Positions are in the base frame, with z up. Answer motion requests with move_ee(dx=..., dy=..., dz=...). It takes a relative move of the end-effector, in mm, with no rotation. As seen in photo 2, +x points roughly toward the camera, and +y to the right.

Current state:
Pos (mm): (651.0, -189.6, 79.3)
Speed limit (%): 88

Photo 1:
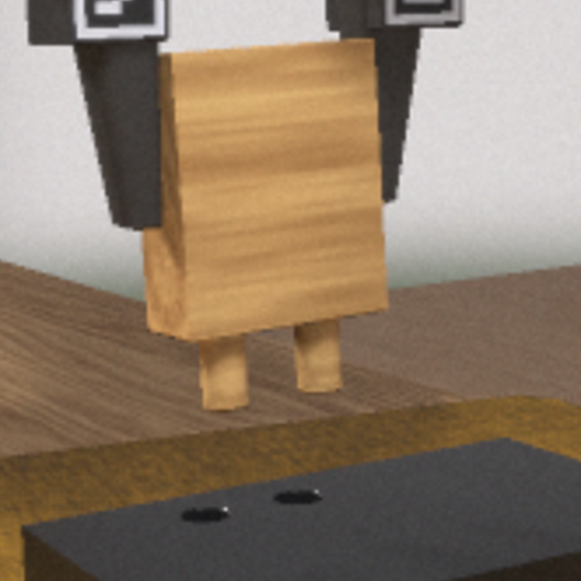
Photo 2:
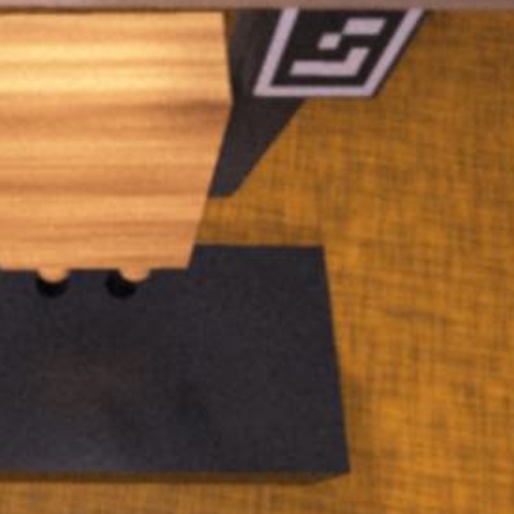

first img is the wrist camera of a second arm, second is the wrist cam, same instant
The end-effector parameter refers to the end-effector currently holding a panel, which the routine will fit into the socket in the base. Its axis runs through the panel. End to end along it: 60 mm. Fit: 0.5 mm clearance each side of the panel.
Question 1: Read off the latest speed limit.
88%
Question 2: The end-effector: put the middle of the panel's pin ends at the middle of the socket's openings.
move_ee(dx=-5.3, dy=-2.0, dz=-20.0)
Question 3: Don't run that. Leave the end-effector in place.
move_ee(dx=0.0, dy=0.0, dz=0.0)
